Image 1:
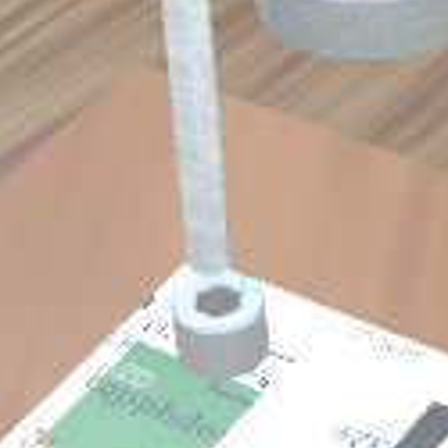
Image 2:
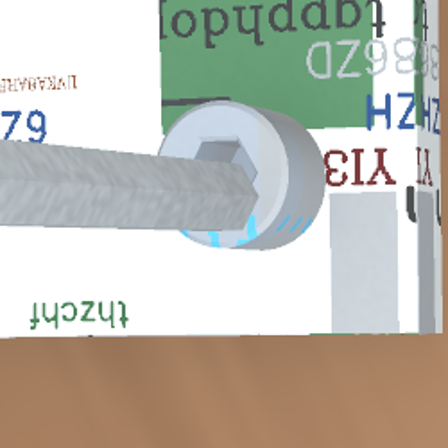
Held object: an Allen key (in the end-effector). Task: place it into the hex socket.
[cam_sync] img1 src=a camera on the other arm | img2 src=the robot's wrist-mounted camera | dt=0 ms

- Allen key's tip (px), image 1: [210, 263]
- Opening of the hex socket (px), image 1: [218, 300]
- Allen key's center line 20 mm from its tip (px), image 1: [196, 117]
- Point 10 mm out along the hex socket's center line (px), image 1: [210, 231]
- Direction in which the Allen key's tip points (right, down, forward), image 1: [0.04, 0.77, 0.64]
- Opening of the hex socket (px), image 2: [218, 174]
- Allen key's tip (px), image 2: [226, 197]
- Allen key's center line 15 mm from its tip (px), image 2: [121, 191]
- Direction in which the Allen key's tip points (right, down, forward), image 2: [0.29, -0.09, 0.95]
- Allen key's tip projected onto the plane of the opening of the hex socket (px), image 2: [245, 200]
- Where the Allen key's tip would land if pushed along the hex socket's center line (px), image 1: [212, 284]
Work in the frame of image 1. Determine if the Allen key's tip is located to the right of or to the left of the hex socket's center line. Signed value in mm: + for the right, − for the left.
-0.4
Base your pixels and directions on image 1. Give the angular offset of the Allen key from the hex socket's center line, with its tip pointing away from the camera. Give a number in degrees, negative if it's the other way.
-1
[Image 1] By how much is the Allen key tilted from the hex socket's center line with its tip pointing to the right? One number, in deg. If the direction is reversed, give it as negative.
-1
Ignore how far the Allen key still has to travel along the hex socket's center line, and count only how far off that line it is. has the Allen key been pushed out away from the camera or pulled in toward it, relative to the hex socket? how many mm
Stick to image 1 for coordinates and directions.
pushed out away from the camera, 2.8 mm
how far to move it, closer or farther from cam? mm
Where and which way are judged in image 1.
closer, 2.8 mm
